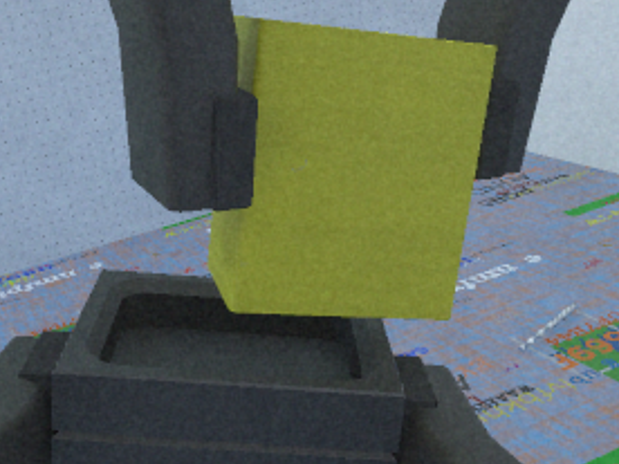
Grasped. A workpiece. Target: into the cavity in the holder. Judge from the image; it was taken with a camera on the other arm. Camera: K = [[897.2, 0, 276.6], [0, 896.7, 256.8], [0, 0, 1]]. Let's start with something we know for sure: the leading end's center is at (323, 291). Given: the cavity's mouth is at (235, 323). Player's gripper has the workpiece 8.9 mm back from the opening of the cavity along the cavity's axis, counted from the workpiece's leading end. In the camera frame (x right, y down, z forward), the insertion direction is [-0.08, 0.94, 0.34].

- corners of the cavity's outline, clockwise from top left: (125, 280), (349, 296), (367, 375), (94, 357)
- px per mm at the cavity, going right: 6.2
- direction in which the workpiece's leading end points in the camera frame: [-0.11, 0.96, 0.26]
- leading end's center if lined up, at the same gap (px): (238, 272)
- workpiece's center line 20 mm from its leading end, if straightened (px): (337, 163)
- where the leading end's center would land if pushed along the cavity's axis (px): (317, 344)
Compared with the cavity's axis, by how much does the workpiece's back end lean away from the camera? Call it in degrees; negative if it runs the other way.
5.0
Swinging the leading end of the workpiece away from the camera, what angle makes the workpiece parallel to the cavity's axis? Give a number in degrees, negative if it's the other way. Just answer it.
5.0
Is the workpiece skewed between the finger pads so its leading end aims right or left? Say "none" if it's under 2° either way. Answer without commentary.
left
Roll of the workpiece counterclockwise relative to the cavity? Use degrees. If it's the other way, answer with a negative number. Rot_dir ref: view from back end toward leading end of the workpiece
11.2
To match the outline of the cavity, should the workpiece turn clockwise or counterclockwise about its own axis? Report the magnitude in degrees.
11.2° clockwise
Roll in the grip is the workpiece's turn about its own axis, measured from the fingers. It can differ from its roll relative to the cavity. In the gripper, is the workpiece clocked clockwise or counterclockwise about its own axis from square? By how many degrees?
16.4° clockwise
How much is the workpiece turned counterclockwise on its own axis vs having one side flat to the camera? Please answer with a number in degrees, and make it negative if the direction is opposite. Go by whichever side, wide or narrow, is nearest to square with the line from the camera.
17.5
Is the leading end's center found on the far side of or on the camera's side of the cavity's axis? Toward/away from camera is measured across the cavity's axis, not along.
camera's side
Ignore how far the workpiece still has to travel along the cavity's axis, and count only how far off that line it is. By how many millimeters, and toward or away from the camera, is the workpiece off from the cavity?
4.8 mm toward the camera.
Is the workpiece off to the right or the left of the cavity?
It's off to the right.
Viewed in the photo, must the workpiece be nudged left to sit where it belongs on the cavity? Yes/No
Yes
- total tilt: 5.2°
